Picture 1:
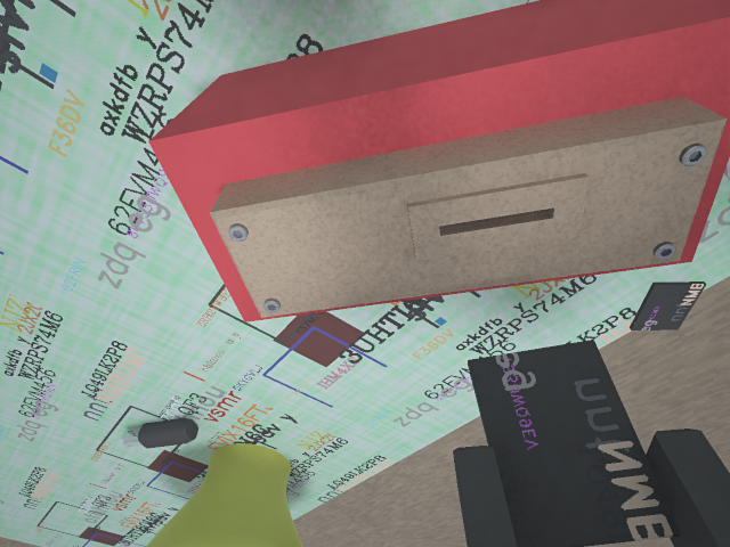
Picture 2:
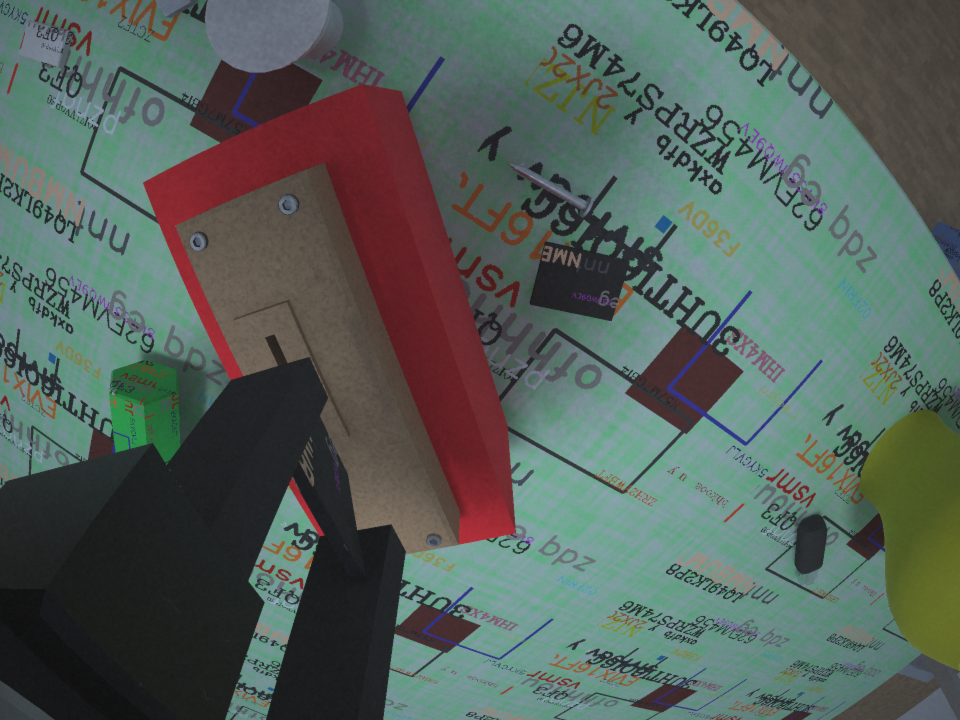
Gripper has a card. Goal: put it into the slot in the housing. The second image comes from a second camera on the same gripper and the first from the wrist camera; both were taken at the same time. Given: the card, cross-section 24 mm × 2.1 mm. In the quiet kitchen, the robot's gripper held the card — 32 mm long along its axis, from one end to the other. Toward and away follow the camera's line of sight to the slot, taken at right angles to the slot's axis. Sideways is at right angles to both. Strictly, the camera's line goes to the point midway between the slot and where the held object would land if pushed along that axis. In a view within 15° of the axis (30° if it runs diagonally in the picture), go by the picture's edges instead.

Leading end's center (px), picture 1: (528, 351)
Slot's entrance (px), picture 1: (495, 222)
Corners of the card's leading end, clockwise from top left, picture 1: (467, 359), (593, 339), (590, 343), (467, 363)
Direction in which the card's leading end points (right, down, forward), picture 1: [-0.09, -0.83, 0.55]
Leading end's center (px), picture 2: (317, 424)
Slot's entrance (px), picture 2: (291, 381)
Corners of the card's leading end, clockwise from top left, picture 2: (286, 369), (297, 365), (347, 473), (338, 477)
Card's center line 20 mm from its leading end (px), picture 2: (320, 476)
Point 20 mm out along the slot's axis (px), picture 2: (262, 429)
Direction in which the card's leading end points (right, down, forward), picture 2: [-0.29, -0.30, 0.91]
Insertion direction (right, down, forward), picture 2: [0.00, -0.45, 0.89]
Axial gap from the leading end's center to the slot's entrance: 24.7 mm
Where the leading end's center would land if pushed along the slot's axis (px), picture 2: (345, 363)
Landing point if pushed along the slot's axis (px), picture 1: (498, 272)
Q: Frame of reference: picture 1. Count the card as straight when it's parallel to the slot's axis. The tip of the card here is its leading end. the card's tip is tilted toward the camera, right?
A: yes
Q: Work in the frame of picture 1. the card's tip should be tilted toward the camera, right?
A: no
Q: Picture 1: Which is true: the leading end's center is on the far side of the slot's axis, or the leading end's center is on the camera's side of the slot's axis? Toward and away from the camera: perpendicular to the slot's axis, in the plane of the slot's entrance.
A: Far side
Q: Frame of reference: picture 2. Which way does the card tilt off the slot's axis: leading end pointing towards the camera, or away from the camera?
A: Away
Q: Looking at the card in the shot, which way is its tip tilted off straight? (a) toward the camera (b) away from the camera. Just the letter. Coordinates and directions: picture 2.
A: b
